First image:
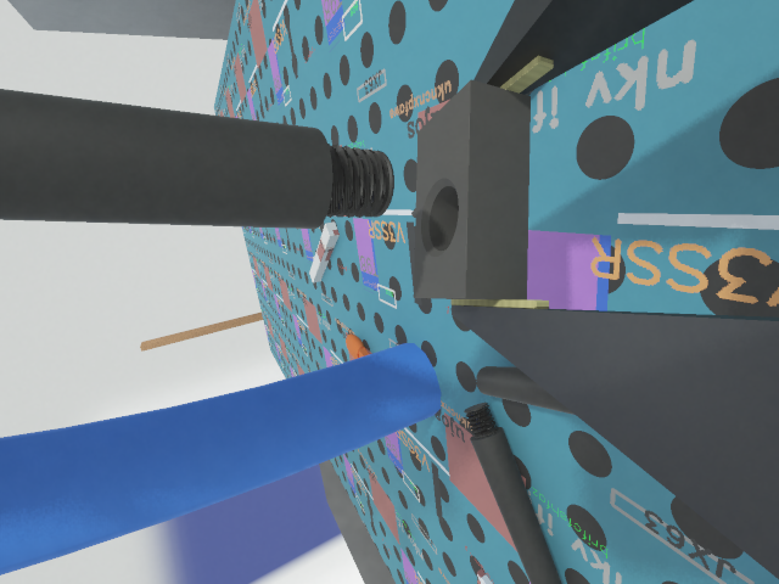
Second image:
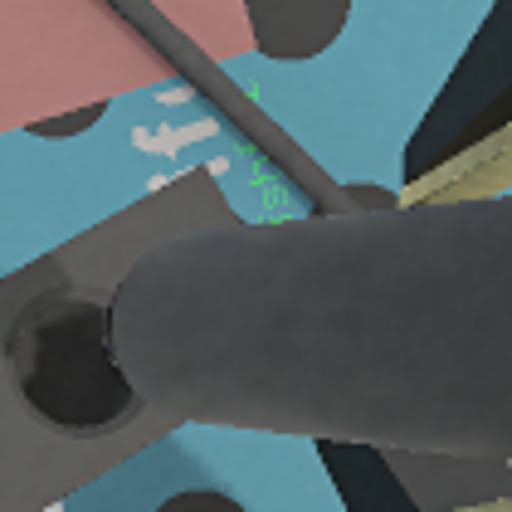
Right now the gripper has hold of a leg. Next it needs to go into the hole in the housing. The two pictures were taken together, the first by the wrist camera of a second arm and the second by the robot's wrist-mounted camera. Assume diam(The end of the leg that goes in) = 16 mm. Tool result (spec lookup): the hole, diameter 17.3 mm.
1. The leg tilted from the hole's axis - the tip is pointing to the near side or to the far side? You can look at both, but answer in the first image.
far side

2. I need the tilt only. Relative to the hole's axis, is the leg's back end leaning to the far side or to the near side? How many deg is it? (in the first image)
14 degrees to the near side

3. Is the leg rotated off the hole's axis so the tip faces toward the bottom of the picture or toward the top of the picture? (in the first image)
up

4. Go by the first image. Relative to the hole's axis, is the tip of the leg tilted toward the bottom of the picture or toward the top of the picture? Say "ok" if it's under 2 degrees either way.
up

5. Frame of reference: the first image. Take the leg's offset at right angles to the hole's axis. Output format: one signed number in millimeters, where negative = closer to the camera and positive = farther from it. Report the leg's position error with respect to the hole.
-1.5

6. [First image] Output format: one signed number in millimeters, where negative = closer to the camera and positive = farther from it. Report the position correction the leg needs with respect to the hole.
1.5
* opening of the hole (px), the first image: [438, 218]
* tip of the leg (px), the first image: [377, 184]
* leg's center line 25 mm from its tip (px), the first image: [274, 177]
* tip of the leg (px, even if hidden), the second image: [164, 327]
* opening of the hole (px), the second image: [81, 361]
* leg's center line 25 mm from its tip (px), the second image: [226, 328]
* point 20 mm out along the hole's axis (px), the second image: [117, 323]
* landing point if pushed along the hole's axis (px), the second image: [127, 361]
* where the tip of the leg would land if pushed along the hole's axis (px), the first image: [444, 194]
